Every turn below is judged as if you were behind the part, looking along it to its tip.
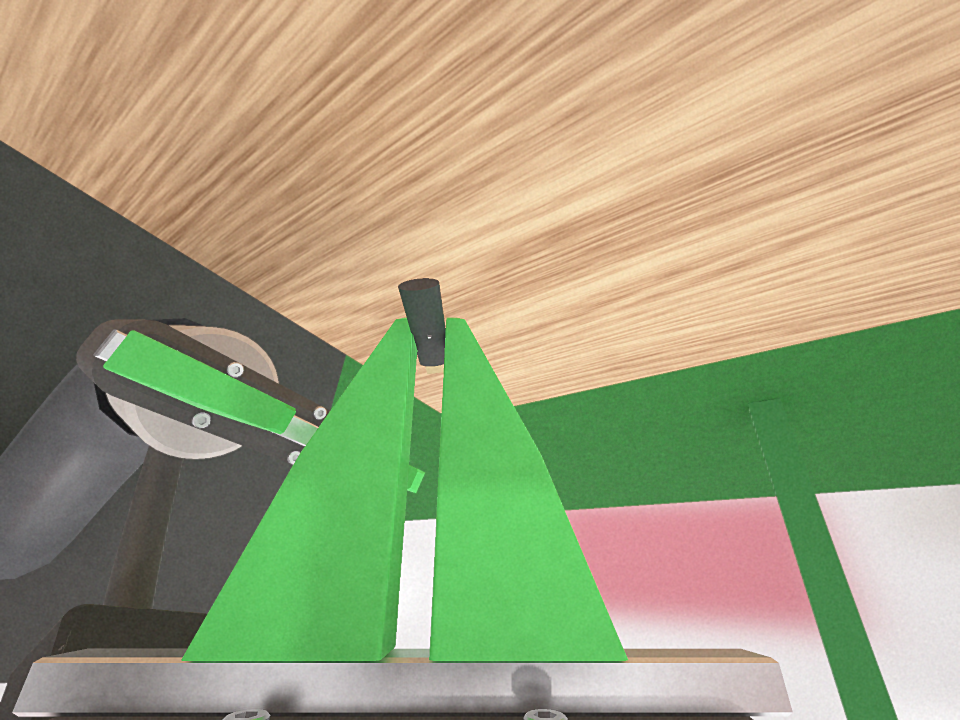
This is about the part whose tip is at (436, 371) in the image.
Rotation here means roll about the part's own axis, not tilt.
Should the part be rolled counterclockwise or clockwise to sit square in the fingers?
clockwise
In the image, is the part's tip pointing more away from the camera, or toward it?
away
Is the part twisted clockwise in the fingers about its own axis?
no
